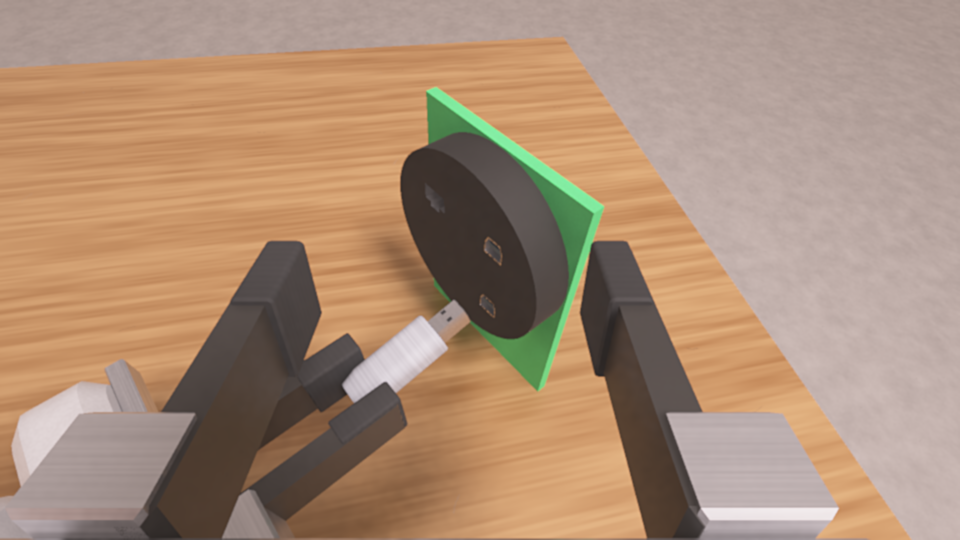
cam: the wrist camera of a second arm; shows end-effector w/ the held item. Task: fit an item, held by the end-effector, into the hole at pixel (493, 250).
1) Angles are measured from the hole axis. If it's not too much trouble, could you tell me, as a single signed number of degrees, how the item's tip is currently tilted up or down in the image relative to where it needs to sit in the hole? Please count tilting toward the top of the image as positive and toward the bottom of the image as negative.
+7°
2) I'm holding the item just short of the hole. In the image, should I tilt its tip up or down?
Down
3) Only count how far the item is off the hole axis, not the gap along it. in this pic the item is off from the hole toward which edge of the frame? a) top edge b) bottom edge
b
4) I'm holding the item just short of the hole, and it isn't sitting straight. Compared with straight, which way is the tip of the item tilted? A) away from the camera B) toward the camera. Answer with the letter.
B
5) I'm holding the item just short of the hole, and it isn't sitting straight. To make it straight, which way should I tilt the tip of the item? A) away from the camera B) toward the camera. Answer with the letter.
A
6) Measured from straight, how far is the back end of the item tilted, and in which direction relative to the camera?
16°, away from the camera
